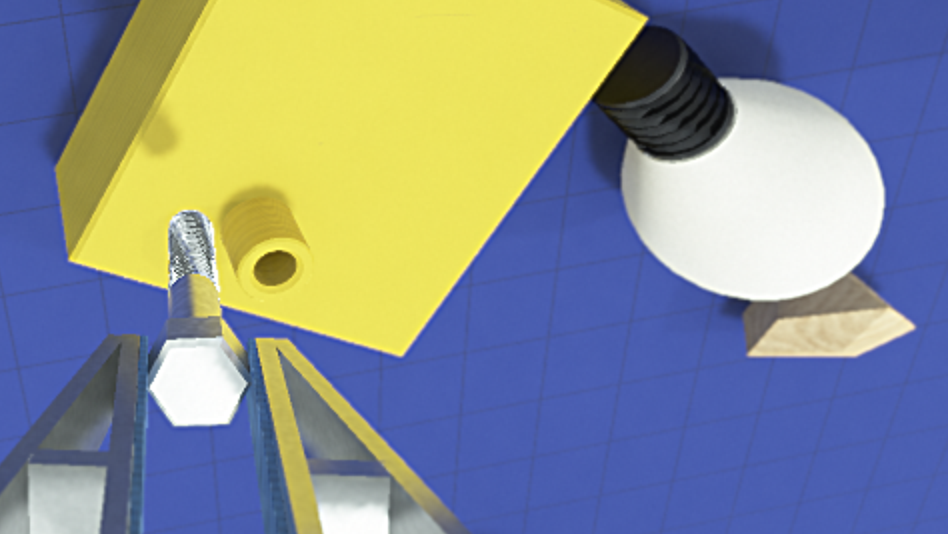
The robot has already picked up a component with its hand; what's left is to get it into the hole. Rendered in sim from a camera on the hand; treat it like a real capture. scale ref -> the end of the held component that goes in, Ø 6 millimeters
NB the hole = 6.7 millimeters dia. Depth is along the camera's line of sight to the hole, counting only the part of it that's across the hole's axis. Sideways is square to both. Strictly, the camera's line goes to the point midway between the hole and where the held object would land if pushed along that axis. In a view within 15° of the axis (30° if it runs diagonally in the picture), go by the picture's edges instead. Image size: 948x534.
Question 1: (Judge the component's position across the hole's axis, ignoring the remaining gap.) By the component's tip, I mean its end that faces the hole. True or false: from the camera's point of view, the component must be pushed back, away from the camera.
True
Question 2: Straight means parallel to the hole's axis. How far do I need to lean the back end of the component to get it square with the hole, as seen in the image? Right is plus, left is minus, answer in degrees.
6°
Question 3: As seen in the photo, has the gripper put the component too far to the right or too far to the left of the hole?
It has put it too far to the left.
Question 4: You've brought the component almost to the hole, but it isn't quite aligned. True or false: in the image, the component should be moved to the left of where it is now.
False
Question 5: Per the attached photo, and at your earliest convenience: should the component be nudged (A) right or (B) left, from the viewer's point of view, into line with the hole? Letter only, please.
A
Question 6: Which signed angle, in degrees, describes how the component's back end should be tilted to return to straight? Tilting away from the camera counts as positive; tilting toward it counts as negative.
+17°
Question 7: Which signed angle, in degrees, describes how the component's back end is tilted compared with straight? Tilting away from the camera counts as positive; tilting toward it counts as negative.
-17°
